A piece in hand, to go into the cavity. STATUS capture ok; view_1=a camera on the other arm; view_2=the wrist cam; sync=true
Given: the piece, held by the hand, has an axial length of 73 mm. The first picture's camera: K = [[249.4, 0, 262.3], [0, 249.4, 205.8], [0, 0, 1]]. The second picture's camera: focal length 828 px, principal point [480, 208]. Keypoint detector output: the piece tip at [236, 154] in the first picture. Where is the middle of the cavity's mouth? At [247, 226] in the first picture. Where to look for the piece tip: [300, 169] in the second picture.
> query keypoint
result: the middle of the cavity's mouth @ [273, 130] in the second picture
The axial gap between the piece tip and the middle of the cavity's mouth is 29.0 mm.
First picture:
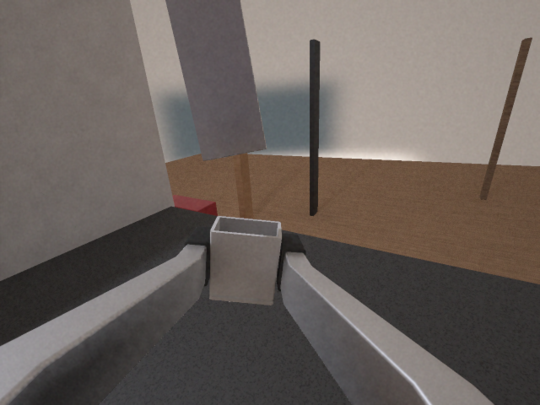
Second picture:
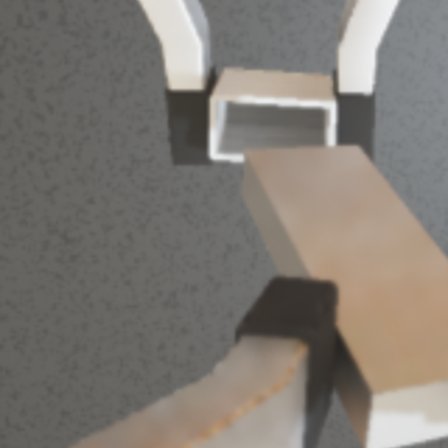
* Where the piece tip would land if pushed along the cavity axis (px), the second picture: [300, 133]
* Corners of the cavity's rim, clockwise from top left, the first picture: [219, 217], [278, 222], [278, 236], [213, 230]
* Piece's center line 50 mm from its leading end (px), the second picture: [390, 311]
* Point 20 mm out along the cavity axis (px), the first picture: [251, 179]
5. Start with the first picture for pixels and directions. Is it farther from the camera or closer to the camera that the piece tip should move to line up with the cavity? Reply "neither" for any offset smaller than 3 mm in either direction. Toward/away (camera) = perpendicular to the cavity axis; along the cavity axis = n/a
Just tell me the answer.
neither
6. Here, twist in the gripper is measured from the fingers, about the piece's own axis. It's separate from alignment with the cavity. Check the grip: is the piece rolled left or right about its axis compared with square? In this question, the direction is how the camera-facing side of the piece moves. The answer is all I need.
Left
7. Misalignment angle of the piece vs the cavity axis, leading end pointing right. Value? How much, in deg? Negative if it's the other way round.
15
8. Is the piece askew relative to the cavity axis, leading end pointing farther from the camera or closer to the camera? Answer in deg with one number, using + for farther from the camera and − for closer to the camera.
-11
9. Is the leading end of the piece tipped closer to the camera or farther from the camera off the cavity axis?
Closer
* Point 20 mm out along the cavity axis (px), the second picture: [270, 154]
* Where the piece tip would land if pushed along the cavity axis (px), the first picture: [232, 224]
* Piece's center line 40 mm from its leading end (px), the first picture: [212, 36]
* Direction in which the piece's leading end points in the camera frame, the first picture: [0.18, 0.96, 0.20]
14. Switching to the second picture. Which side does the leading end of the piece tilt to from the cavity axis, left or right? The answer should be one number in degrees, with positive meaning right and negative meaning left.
-15
